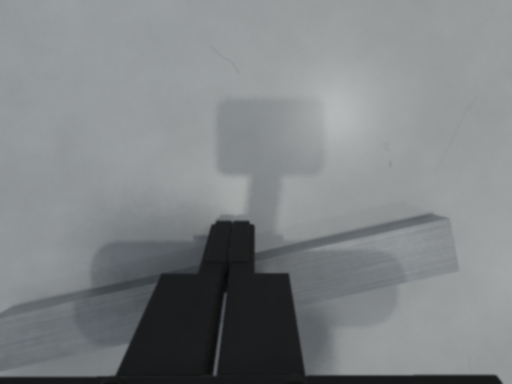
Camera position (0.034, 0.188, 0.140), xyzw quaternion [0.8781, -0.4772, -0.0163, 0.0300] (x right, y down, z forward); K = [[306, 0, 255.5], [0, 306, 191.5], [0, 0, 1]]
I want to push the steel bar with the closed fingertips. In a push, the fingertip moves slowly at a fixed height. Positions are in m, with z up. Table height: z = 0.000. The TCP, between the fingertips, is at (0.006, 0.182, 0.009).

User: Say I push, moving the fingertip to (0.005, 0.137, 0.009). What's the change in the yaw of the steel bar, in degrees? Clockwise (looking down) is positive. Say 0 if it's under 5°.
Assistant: 15
